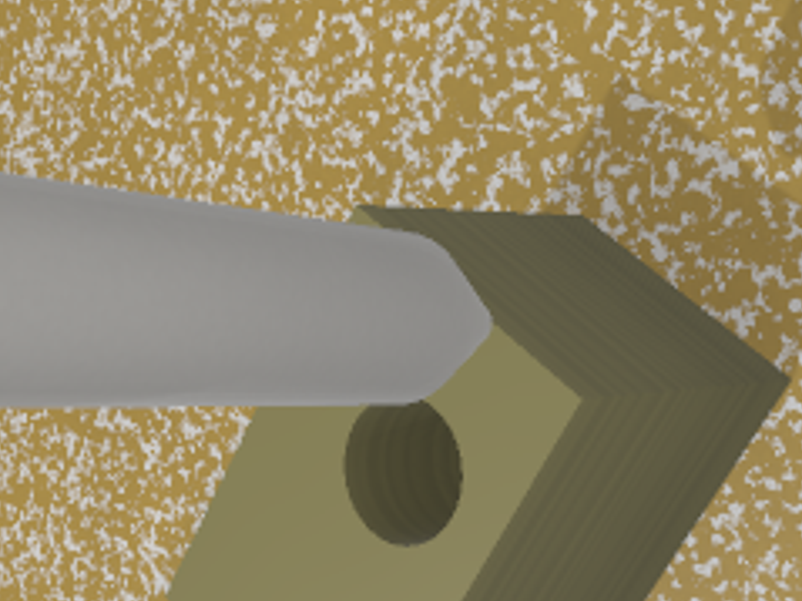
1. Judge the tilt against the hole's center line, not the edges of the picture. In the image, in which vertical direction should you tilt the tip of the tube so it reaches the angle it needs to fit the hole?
Up

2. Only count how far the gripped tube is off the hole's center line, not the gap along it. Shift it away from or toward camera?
Away

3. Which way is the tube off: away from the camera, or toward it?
toward

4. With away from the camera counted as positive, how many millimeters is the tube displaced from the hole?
-16 mm

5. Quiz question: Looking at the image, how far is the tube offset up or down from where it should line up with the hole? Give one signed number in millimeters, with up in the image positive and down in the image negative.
+13 mm

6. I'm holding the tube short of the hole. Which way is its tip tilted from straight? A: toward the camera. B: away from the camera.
B

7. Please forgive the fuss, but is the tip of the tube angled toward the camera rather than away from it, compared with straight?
No

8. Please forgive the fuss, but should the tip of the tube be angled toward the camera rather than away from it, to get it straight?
Yes
